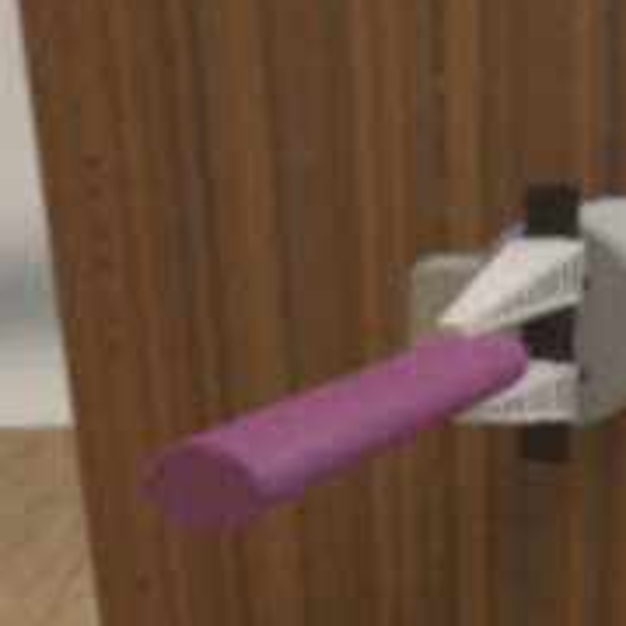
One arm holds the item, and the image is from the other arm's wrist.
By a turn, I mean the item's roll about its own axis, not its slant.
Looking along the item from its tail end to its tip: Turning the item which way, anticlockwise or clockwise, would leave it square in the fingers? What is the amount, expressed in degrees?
10° anticlockwise
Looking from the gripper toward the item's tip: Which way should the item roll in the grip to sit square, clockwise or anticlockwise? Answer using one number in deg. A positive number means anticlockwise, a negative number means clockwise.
10
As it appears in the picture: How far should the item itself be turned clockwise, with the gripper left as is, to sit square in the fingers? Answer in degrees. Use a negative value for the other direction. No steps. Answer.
10
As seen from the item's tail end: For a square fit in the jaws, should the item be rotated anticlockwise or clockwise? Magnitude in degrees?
10° anticlockwise
